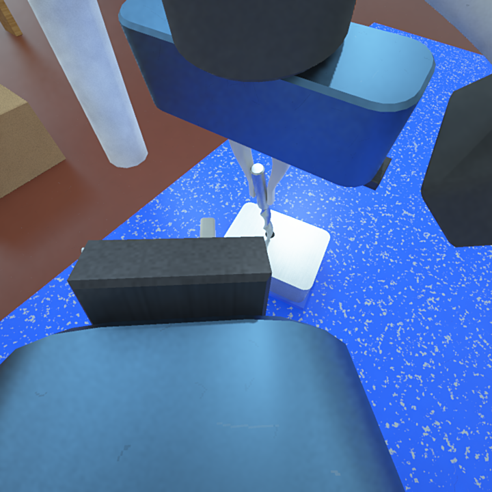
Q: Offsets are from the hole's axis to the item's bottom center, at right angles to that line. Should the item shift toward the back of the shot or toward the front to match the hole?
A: Toward the back
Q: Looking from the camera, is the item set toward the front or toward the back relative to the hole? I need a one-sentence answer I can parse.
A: It is set toward the front.
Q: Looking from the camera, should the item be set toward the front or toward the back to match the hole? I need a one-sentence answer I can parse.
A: It should be set toward the back.
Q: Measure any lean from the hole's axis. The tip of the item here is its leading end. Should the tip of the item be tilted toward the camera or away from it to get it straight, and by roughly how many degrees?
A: Toward the camera, 8°
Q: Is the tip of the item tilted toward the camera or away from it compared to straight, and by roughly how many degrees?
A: Away from the camera, 8°
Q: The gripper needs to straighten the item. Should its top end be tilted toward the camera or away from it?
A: away
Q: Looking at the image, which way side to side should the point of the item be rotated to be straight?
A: Left
